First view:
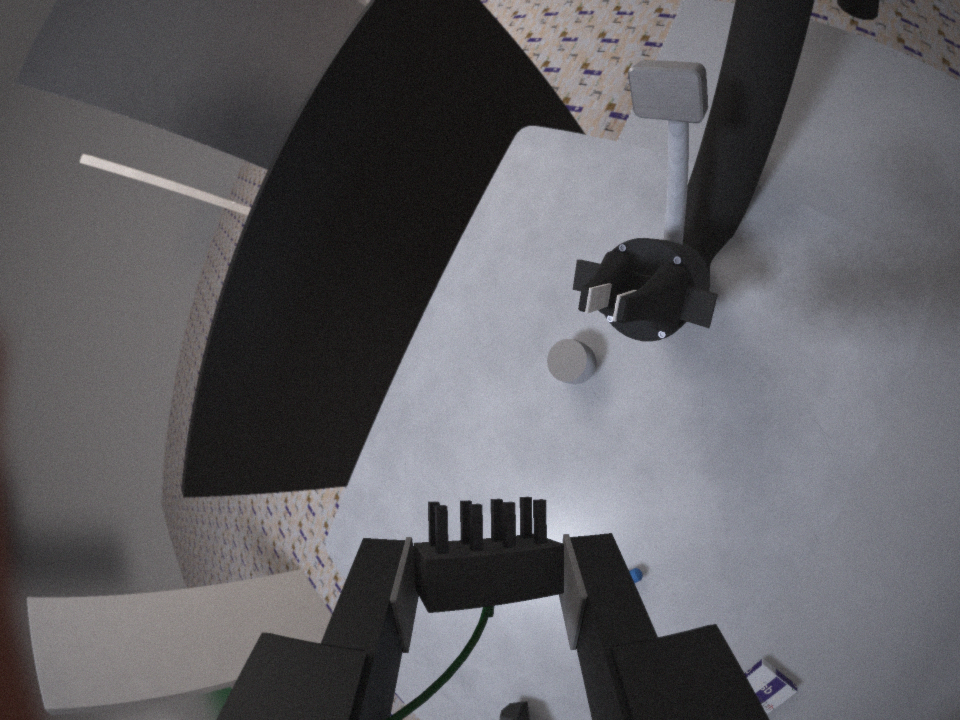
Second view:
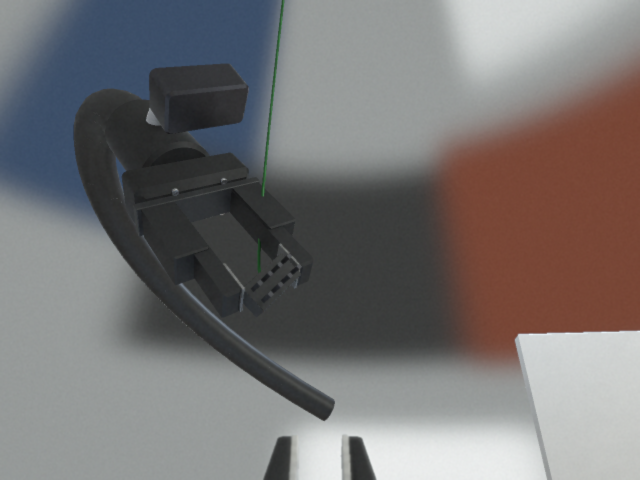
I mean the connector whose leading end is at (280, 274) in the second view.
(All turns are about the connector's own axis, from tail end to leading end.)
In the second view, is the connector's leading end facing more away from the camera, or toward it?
toward
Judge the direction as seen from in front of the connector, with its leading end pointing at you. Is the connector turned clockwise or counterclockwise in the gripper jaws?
counterclockwise
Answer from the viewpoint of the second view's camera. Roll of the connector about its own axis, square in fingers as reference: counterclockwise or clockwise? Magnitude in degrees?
counterclockwise, 19°
